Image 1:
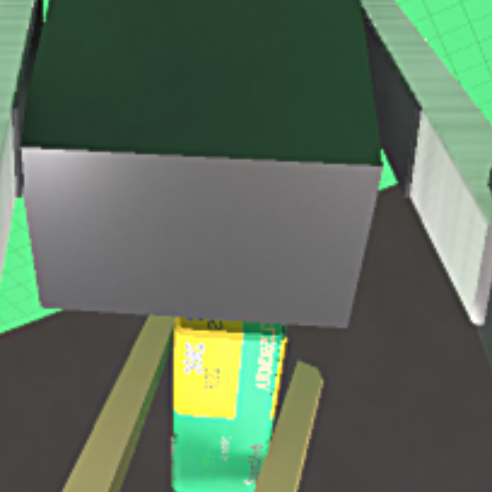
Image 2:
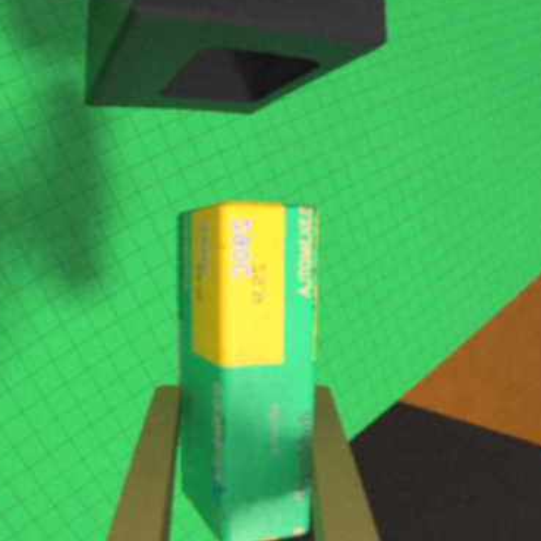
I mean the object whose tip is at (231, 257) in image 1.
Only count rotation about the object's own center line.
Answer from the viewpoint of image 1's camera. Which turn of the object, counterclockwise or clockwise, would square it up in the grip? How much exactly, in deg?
clockwise, 21°
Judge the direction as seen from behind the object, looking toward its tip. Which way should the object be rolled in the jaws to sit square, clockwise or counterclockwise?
counterclockwise
